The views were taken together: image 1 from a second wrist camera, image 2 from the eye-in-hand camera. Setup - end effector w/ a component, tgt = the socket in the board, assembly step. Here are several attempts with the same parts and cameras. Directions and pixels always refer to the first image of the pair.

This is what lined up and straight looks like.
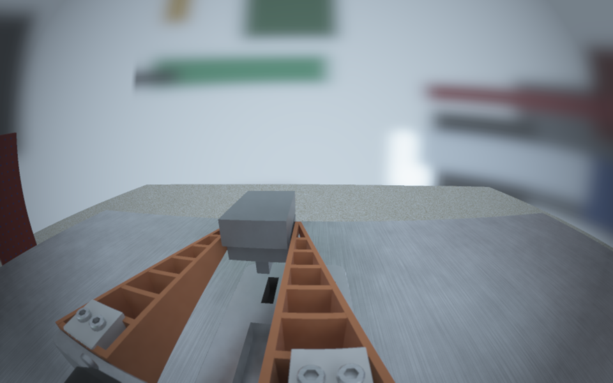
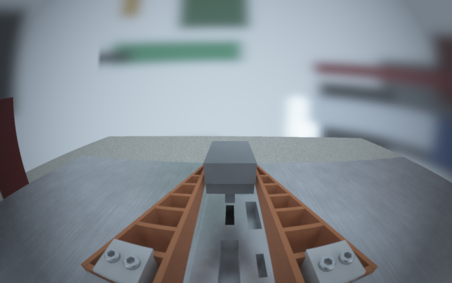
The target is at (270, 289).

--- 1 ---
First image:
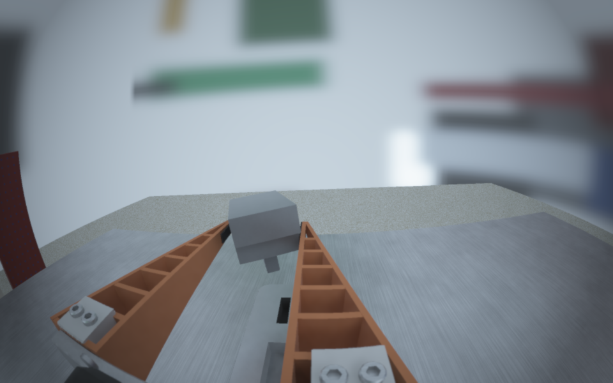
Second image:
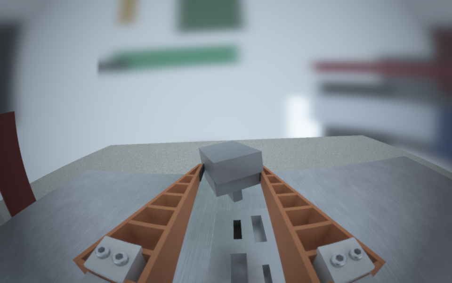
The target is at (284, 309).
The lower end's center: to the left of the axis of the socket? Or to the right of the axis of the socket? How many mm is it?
left, 5.1 mm
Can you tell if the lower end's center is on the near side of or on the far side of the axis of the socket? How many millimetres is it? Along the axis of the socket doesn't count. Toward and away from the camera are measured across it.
near side, 4.4 mm
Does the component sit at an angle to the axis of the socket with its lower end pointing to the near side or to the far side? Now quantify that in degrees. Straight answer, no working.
near side, 3.6°
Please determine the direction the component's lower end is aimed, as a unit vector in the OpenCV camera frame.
[0.15, 0.97, 0.18]
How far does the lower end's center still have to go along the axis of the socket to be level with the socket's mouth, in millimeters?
49.1 mm

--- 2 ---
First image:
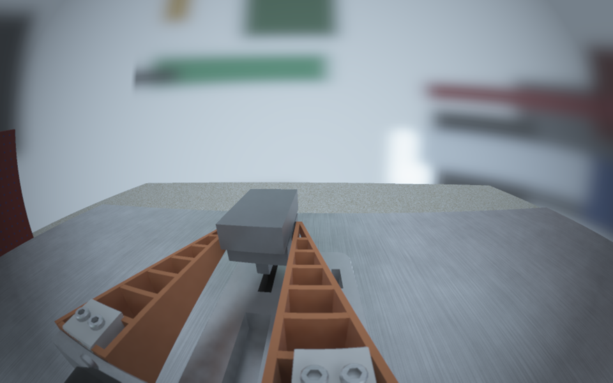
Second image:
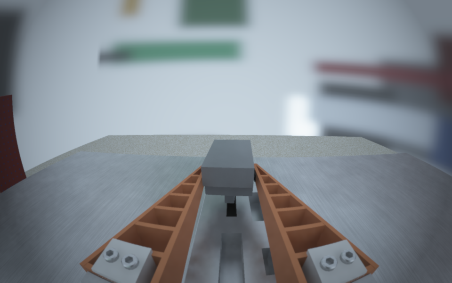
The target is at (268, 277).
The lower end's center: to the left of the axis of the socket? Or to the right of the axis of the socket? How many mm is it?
right, 1.3 mm
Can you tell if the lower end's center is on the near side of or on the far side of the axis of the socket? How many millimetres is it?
far side, 9.3 mm
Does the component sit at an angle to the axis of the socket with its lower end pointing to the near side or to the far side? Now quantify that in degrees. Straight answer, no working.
far side, 3.6°
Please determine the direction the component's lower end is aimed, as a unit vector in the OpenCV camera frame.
[0.02, 0.95, 0.32]
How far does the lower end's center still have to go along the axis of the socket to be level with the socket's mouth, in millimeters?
7.4 mm

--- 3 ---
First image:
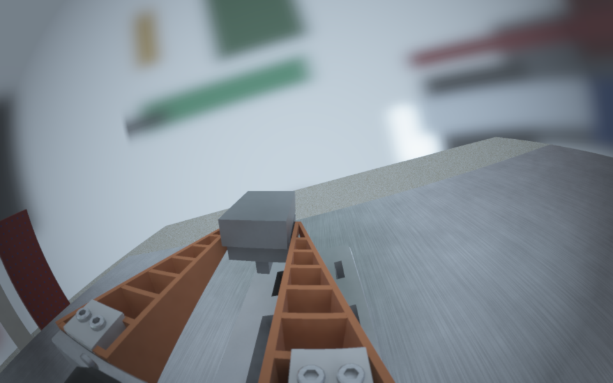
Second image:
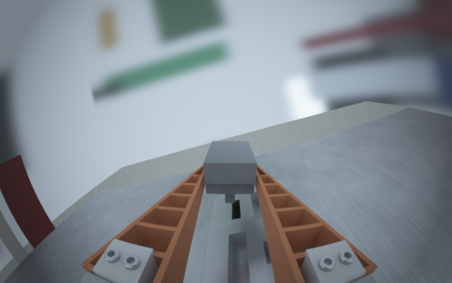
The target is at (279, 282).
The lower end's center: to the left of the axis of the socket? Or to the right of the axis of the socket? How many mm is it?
left, 2.1 mm
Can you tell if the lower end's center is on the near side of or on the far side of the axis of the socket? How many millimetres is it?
near side, 6.3 mm
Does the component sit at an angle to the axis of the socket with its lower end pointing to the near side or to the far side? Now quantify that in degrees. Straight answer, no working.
far side, 6.0°
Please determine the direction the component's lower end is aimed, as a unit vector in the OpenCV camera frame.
[0.01, 0.97, 0.25]
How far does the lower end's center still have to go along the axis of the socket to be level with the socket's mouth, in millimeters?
23.6 mm
